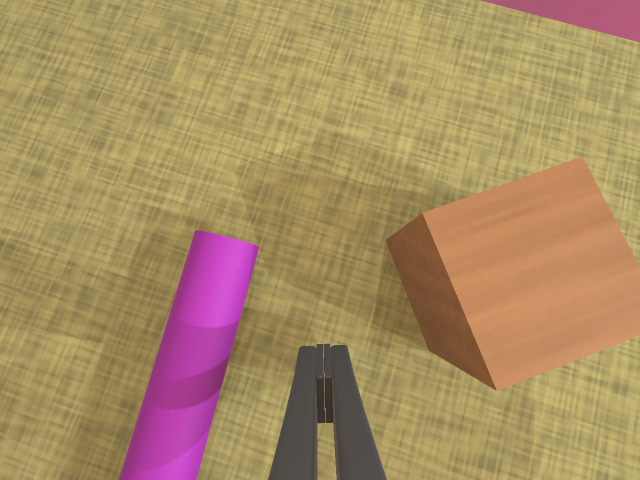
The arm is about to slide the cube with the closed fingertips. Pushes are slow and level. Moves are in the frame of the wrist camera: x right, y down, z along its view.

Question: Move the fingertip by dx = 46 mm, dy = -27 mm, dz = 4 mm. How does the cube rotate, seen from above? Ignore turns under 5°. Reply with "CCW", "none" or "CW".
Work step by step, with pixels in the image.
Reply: The push goes from (323, 363) to (437, 291).
In the image, it goes mostly right.
The center of mass is at (491, 271). Projected to the push's height, it's at (467, 273).
The push's line passes through the center of mass.
Pushing right, through the center of mass, slides it with almost no turn.
Answer: none

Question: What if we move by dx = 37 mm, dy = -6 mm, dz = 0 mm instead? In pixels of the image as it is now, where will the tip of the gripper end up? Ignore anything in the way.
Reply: (418, 347)

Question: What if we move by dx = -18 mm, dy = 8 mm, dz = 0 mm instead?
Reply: (276, 383)

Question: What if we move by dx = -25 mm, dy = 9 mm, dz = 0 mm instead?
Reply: (258, 387)
